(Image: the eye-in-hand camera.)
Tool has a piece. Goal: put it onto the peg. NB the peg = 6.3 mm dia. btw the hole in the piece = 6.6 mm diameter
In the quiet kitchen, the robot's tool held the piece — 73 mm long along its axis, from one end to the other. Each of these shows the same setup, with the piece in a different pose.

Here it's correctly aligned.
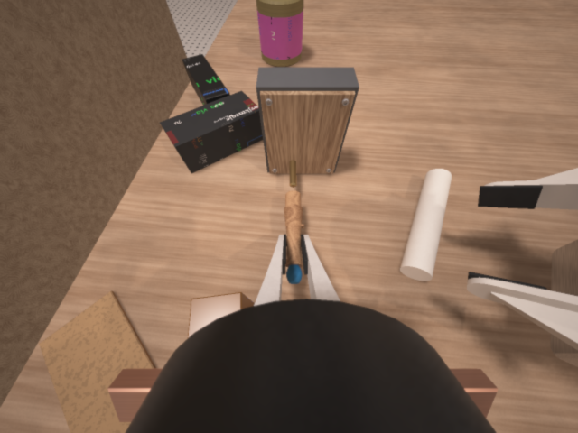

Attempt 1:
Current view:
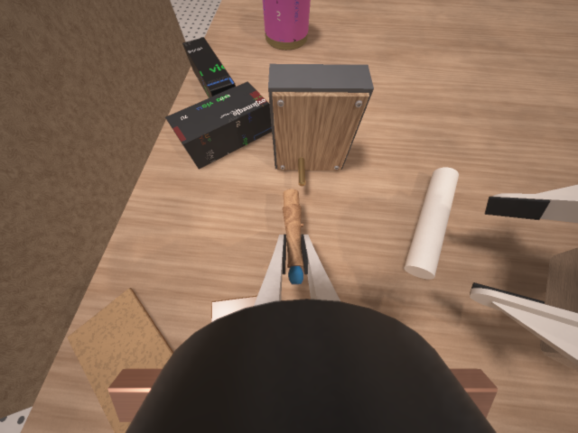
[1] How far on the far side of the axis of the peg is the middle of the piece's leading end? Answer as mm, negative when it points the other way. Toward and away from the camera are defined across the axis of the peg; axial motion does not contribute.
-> -6

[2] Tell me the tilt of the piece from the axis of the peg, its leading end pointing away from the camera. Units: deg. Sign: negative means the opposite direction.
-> 0

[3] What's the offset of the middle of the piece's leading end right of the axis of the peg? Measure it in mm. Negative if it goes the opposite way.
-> -10
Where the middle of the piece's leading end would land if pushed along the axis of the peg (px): (290, 181)

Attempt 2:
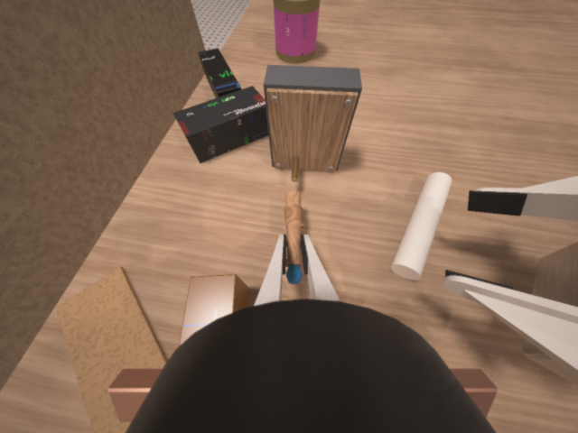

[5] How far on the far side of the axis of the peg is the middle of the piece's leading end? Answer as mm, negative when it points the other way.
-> -4

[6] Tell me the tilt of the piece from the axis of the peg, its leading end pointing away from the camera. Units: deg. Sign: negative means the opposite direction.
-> 1
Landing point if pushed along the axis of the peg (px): (294, 177)

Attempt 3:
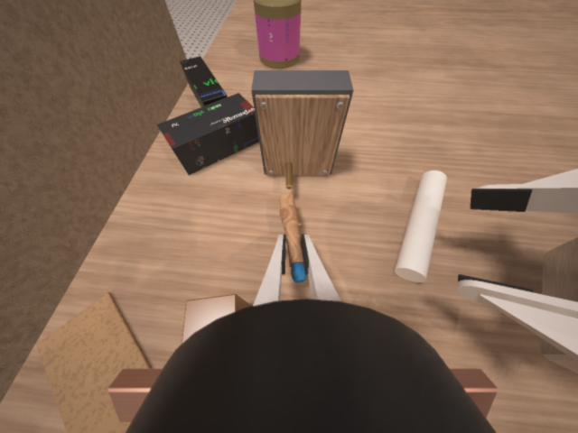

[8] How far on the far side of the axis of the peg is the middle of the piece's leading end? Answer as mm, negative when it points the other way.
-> 2

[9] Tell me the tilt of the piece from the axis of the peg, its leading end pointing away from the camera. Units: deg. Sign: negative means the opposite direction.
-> 5

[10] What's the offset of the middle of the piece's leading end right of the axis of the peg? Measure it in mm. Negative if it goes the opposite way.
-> -2
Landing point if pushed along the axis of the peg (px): (286, 189)

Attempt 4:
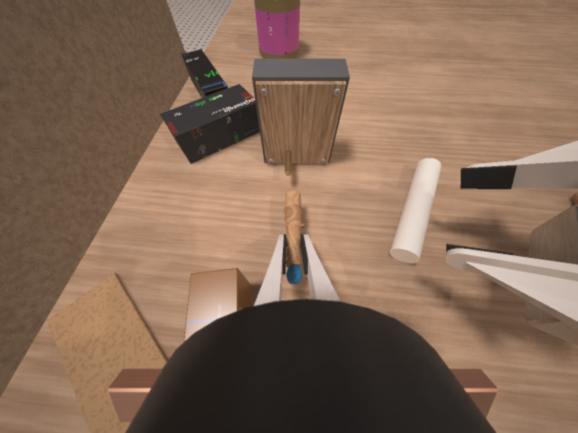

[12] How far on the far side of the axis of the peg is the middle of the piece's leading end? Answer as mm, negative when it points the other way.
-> -1

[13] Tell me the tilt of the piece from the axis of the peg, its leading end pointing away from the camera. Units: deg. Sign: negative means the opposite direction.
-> 0

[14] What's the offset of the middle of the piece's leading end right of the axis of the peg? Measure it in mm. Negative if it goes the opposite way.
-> 4
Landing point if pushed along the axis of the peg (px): (292, 173)
